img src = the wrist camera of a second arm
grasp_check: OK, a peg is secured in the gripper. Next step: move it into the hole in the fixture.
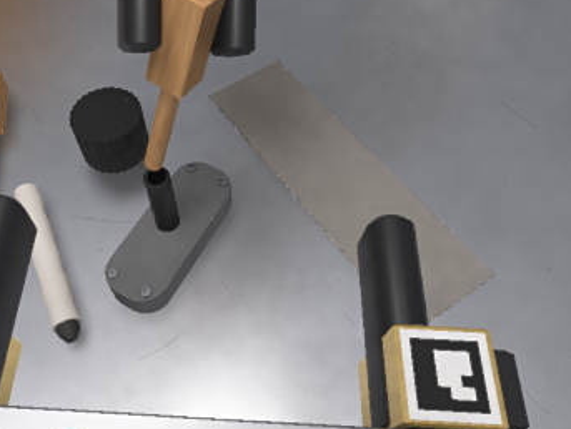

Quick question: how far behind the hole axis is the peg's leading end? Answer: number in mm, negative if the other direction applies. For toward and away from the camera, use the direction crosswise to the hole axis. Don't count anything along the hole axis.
0
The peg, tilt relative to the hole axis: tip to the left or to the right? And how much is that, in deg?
Left, 18.2°
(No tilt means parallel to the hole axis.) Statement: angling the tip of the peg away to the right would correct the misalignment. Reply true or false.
true
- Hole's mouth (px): (156, 176)
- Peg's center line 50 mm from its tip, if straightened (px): (127, 61)
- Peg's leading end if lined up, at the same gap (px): (153, 163)
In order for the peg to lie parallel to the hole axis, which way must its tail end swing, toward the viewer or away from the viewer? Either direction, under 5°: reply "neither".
neither
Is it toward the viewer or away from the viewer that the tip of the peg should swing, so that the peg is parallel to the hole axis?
Away
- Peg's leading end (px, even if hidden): (153, 164)
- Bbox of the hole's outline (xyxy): [146, 168, 165, 184]
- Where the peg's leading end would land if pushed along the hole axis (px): (156, 177)
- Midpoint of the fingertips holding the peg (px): (186, 53)
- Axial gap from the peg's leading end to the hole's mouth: 8 mm
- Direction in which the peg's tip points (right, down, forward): [-0.24, 0.63, 0.74]
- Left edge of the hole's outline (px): (147, 179)
